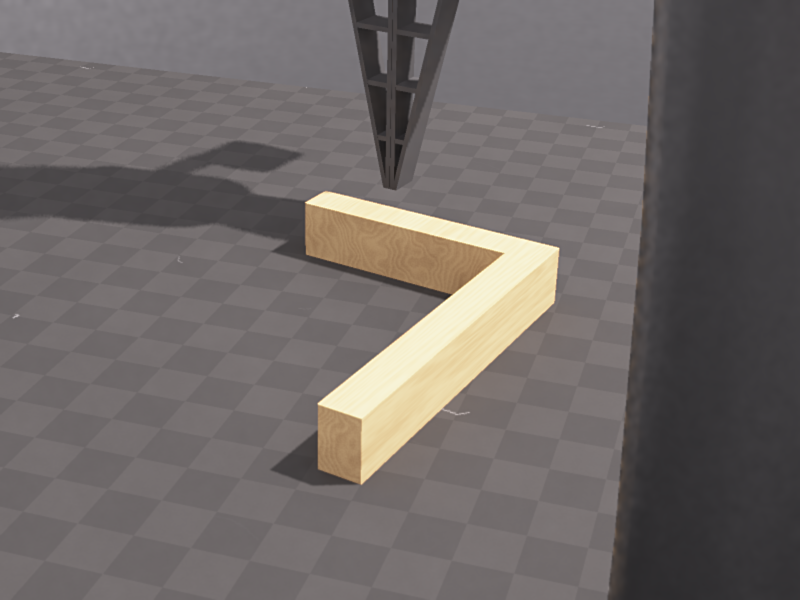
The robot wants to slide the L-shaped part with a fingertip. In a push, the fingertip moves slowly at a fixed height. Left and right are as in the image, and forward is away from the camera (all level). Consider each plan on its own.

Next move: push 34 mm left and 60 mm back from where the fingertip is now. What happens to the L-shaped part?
It slides, and turns counterclockwise by about 15° (seen from above).

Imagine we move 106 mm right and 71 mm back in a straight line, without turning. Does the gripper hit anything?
No.

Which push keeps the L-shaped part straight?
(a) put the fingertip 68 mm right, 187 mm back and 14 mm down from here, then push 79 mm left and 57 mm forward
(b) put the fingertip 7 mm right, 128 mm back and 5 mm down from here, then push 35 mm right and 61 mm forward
(b)

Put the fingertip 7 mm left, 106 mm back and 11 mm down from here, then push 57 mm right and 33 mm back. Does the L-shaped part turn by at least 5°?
No

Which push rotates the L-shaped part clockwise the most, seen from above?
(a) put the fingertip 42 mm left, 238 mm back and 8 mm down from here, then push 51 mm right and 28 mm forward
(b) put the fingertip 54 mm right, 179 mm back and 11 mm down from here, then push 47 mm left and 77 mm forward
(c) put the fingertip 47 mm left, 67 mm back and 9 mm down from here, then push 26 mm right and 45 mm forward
(c)

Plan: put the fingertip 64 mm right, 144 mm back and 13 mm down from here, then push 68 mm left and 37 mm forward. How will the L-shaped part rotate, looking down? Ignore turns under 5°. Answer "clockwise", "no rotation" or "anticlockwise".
no rotation

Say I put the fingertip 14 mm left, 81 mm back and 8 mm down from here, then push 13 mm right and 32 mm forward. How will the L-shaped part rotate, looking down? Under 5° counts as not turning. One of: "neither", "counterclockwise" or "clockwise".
clockwise

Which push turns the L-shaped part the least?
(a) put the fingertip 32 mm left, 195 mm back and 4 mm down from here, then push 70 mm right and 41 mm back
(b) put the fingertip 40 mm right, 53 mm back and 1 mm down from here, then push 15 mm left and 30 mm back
(b)

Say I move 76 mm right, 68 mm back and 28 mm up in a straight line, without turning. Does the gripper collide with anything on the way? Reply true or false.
false

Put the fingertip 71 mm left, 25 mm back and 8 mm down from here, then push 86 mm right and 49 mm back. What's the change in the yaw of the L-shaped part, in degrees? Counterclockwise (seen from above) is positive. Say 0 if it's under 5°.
-17
